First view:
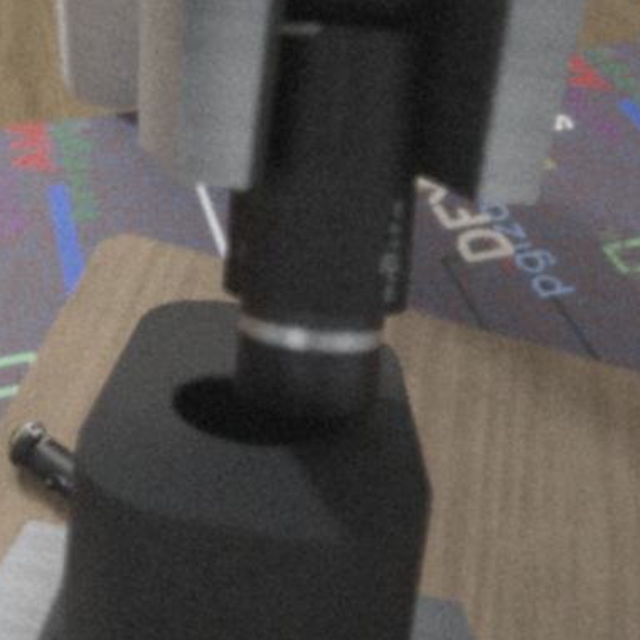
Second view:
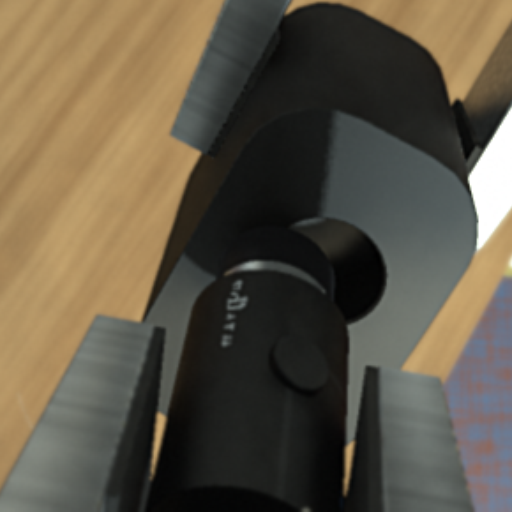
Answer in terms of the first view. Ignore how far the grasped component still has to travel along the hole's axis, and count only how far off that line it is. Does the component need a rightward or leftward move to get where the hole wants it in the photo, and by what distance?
Leftward, 4 mm

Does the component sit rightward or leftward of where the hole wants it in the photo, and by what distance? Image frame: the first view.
Rightward, 4 mm

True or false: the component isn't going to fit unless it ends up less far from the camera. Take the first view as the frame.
True

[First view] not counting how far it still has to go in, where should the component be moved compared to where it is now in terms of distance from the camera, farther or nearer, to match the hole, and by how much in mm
nearer, 2 mm

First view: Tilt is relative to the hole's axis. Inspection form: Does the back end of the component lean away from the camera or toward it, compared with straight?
The back end leans 8° away from the camera.

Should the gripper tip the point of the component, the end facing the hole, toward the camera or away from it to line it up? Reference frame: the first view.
Away from it

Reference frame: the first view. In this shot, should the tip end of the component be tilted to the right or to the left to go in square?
It should be tilted to the left.

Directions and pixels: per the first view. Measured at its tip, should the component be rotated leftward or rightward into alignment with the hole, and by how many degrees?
Leftward, 3°
